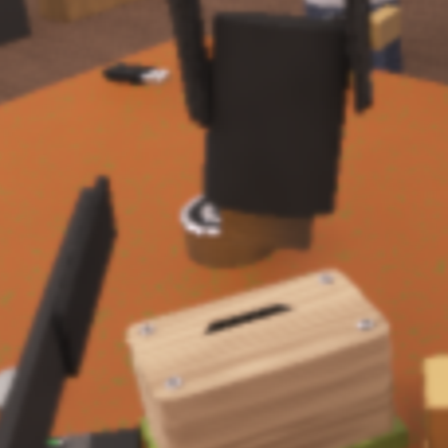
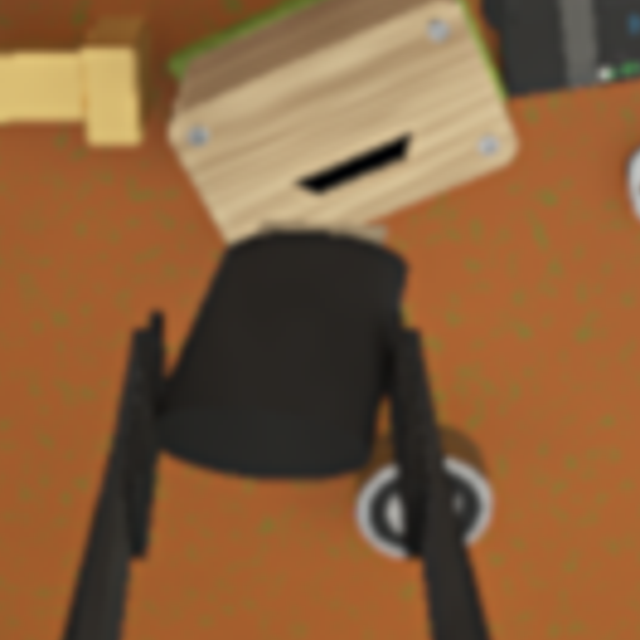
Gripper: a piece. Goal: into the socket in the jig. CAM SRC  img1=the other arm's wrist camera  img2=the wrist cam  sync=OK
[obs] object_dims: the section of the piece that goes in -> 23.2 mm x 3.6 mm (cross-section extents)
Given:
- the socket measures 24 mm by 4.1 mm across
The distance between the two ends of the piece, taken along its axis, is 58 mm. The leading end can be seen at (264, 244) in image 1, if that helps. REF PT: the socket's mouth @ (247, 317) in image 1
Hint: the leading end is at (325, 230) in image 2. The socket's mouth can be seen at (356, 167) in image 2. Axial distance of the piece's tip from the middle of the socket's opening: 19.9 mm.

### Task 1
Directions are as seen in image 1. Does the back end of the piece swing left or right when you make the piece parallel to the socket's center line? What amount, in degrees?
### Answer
left, 11°

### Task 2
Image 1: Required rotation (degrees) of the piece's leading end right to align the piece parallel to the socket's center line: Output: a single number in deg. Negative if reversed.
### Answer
11

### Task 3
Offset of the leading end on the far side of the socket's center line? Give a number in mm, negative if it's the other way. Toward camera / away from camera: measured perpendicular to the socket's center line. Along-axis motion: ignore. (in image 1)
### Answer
2.2

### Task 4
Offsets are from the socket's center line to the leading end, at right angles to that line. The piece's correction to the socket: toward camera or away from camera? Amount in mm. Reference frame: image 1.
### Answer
Toward camera, 2.2 mm.

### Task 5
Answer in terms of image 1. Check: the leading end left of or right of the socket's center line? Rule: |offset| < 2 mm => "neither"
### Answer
right

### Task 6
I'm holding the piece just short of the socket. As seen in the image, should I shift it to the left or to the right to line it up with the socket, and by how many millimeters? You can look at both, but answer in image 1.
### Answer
To the left, 6.9 mm

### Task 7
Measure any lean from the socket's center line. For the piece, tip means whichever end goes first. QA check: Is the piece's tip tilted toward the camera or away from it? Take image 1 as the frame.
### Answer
The tip is tilted 2° toward the camera.

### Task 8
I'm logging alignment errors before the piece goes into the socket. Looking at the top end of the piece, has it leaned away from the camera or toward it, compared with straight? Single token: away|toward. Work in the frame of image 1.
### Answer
away

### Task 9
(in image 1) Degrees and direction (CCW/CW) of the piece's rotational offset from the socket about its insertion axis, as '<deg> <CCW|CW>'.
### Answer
23 CW

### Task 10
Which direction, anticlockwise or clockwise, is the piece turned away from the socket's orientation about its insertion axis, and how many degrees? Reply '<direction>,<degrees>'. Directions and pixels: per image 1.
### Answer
clockwise,23
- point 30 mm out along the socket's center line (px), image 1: (232, 216)
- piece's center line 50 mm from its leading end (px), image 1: (281, 53)
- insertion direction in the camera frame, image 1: [0.08, 0.92, 0.39]
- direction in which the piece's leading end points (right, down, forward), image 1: [-0.10, 0.94, 0.33]
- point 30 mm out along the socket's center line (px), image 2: (363, 240)
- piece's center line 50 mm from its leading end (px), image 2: (267, 408)
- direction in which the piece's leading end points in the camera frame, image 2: [0.20, -0.55, 0.81]
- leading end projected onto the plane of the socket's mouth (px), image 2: (323, 182)
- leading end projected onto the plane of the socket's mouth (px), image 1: (273, 309)
